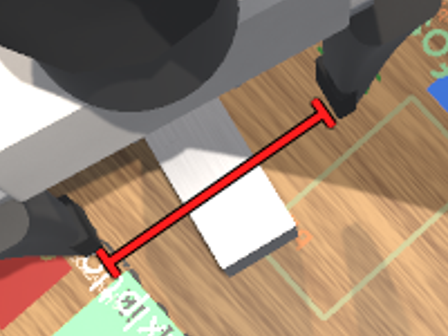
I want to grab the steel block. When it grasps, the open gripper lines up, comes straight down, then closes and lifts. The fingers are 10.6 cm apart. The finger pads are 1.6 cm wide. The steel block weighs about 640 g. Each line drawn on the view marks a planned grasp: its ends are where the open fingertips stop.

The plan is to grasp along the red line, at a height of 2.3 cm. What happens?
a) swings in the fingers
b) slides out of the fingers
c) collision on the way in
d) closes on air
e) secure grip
e
